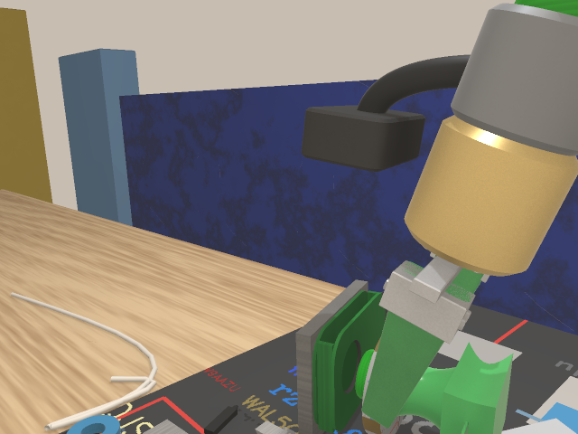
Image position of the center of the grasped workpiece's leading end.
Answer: [364, 373]

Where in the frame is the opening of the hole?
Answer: [351, 366]

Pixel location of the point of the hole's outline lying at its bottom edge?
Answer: [347, 391]

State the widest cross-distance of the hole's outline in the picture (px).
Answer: 50

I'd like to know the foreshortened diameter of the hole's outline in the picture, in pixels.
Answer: 16

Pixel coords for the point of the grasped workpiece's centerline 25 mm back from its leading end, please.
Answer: [409, 386]

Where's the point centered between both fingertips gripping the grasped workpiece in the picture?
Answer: [395, 388]

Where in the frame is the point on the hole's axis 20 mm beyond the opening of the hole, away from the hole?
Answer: [386, 374]

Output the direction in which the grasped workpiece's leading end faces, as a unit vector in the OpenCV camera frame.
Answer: [-0.85, -0.13, 0.50]

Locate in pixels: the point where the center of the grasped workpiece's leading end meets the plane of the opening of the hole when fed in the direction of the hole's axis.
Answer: [349, 369]

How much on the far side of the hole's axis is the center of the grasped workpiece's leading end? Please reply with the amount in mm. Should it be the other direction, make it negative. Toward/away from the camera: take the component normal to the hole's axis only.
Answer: -2.5

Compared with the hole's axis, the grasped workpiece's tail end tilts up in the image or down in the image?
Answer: down

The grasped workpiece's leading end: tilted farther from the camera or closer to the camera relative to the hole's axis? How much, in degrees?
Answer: 1 degree farther
